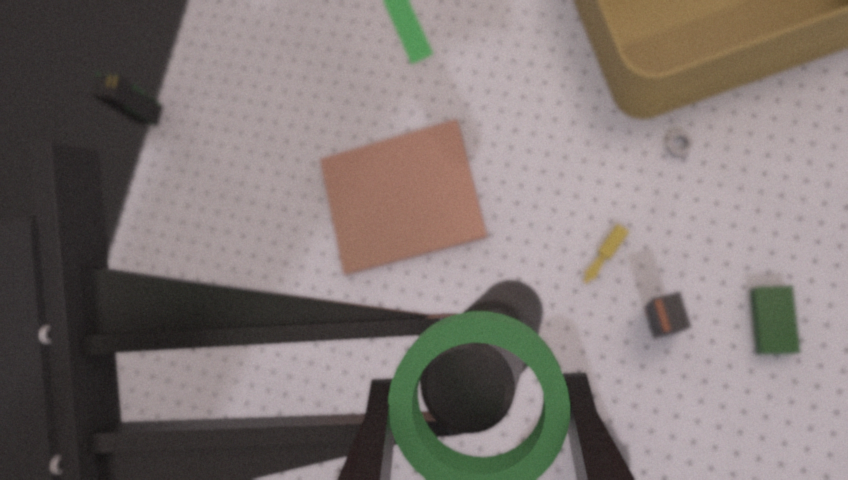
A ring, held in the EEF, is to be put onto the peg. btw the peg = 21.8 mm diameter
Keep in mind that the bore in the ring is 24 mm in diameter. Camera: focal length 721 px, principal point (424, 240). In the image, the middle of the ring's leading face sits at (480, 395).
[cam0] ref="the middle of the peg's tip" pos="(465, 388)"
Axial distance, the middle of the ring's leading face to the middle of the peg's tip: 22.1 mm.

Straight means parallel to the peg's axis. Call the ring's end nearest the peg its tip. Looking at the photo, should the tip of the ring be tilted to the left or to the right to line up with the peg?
To the right.

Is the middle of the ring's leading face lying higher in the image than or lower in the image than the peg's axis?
higher

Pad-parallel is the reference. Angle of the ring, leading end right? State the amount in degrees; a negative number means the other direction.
3
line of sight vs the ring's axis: 15°
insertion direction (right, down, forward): [0.19, -0.02, 0.98]
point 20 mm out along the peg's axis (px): (452, 411)
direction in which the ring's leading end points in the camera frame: [0.12, -0.04, 0.99]
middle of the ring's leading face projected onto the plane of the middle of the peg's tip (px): (491, 371)
